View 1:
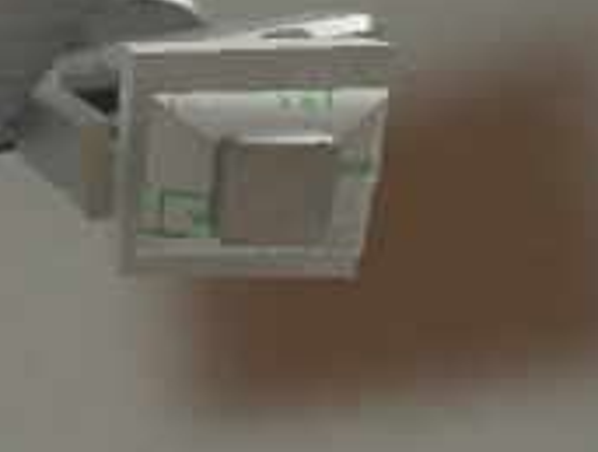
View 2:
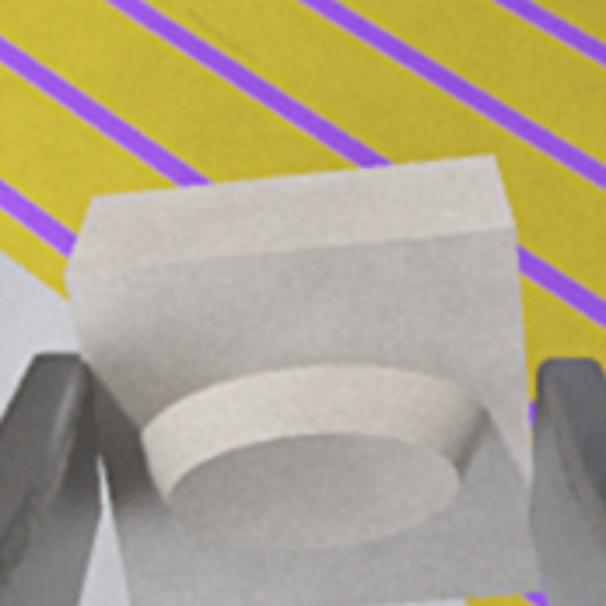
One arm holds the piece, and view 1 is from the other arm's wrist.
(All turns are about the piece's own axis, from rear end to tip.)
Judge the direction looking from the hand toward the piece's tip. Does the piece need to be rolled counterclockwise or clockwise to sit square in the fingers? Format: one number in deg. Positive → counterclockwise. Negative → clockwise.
-6.9

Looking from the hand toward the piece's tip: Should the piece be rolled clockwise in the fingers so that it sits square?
yes

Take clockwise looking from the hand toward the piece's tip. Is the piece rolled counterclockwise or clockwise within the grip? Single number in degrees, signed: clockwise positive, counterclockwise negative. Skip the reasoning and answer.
-6.9
